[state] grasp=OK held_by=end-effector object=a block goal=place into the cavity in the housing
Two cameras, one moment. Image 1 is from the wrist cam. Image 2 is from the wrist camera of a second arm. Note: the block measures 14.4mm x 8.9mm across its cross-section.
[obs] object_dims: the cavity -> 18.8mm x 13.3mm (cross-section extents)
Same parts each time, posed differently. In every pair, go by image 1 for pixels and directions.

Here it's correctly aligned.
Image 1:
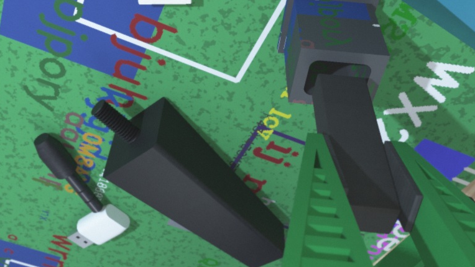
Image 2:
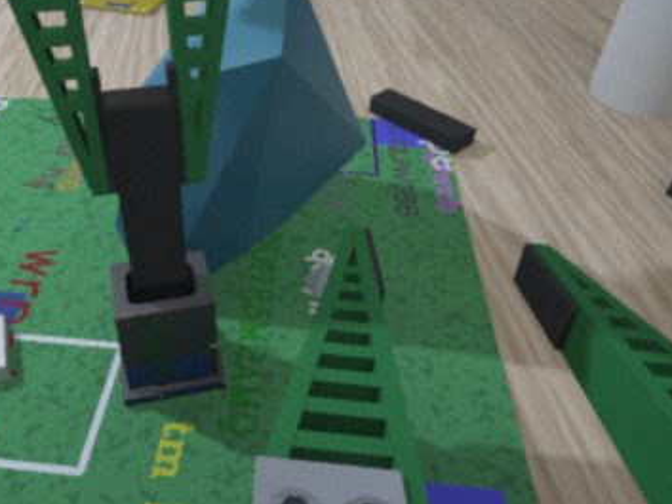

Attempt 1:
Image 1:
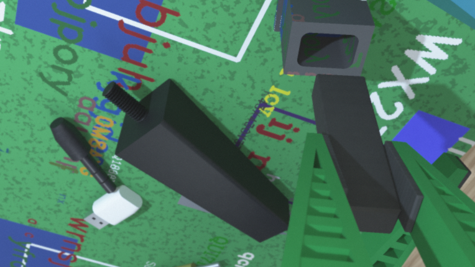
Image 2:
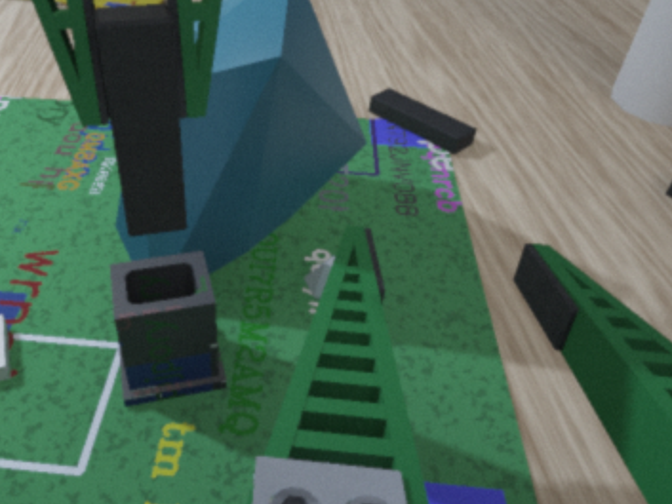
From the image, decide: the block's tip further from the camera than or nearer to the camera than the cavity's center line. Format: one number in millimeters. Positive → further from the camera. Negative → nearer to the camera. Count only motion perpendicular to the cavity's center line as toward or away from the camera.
0
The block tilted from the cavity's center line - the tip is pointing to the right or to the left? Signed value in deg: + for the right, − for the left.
0
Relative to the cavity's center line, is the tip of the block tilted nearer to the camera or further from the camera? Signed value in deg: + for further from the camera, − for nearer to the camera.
0
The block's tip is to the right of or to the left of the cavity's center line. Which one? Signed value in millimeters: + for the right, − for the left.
1
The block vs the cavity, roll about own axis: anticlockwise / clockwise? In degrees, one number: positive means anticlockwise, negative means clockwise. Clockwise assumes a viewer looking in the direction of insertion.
0
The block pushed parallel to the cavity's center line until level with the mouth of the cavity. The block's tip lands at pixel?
[330, 49]
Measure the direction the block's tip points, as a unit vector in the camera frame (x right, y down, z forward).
[0.08, -0.69, 0.72]

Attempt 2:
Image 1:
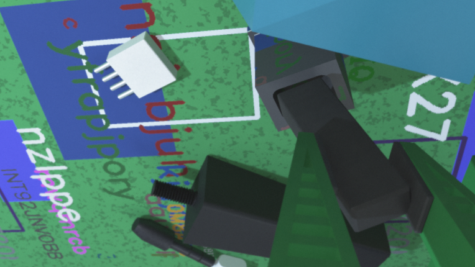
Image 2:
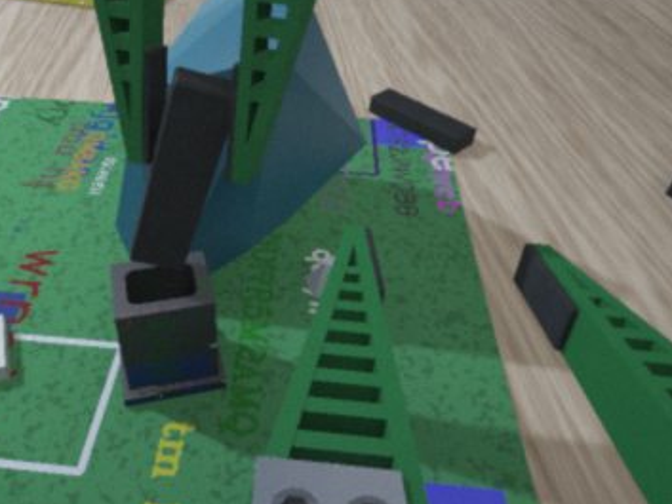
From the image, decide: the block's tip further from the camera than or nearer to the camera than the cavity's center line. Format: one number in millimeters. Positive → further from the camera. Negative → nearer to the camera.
-5
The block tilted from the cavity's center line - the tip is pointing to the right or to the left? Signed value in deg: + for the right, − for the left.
-17
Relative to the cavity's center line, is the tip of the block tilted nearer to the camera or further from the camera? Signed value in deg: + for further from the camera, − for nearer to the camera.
3
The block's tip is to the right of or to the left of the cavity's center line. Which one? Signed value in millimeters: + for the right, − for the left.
-1
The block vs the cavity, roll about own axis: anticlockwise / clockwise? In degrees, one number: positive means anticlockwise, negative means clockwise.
-9
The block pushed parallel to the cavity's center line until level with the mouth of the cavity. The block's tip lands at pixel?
[299, 86]
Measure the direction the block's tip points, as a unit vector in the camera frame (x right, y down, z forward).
[-0.19, -0.59, 0.79]
